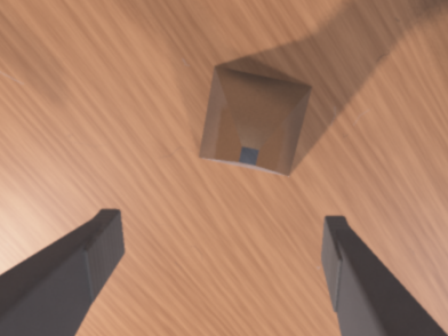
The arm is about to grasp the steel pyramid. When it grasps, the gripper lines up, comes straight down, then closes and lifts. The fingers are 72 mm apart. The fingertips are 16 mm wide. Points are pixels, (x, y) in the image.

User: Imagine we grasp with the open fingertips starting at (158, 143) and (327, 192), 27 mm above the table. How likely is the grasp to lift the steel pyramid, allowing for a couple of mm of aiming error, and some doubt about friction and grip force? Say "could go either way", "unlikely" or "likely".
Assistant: could go either way
